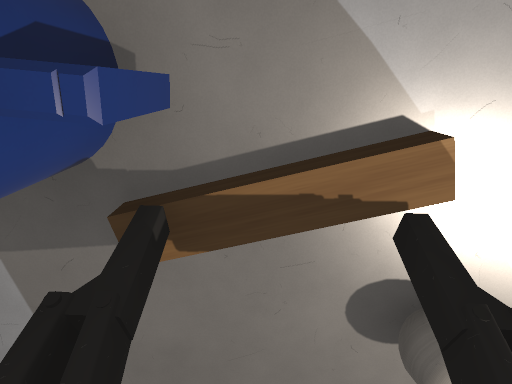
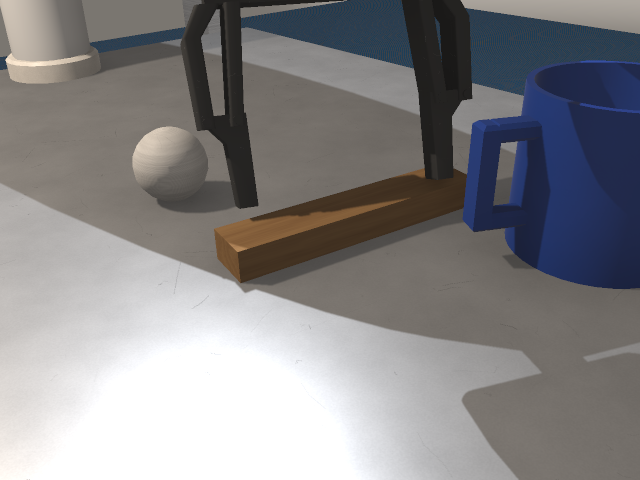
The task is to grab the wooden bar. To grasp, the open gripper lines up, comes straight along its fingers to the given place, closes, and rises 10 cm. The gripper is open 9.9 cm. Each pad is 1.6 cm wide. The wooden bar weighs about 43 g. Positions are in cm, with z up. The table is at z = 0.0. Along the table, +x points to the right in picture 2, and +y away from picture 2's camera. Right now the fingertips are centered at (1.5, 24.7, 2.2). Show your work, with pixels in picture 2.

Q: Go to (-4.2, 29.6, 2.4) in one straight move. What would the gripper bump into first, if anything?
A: Path of the gripper's tip: (346, 191) to (249, 155)
Height above the table: 2.2 cm to 2.4 cm
After 4.6 cm, a finger hits the ball at (178, 164).
Answer: The ball
